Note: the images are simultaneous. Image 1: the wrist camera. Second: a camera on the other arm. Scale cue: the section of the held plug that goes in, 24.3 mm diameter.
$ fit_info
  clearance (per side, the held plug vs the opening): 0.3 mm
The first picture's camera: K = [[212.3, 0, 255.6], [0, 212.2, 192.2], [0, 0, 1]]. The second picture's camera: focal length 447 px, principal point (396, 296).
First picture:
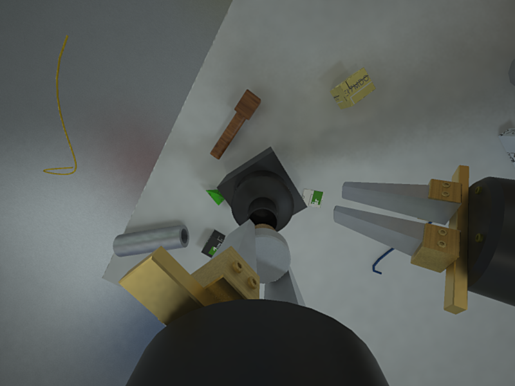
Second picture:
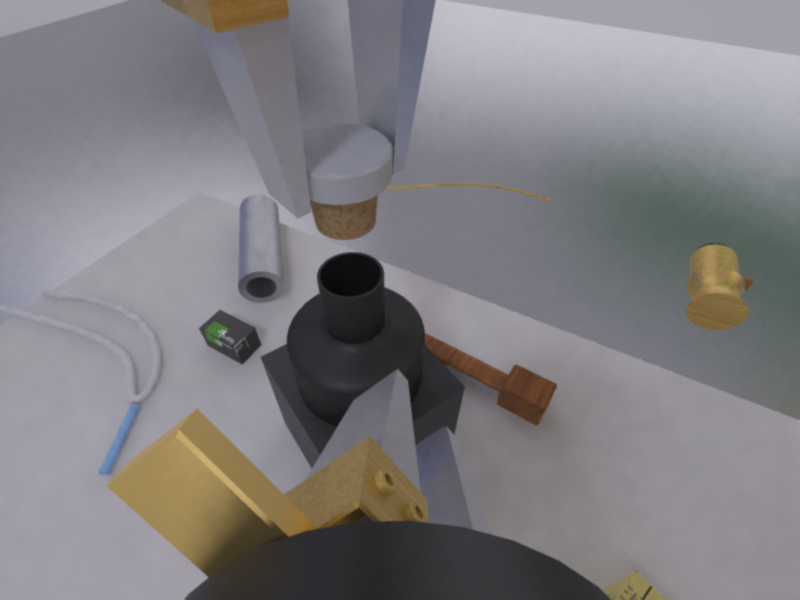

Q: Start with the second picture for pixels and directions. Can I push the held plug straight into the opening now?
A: Yes. It's lined up and straight, so guide it straight in.
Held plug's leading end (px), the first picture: (262, 237)
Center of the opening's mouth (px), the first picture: (262, 222)
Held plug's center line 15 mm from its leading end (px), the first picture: (262, 248)
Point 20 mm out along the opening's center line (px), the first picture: (262, 233)
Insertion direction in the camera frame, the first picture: [0.03, -0.28, 0.96]
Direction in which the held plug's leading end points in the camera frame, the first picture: [0.03, -0.28, 0.96]
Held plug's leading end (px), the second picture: (345, 220)
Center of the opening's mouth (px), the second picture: (350, 274)
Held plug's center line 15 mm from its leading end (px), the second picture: (342, 185)
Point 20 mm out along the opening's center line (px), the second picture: (346, 235)
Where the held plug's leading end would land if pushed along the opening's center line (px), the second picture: (350, 274)
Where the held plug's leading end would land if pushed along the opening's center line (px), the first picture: (262, 222)
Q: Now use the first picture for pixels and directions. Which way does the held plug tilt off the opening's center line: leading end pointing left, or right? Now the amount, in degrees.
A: 0.1° right
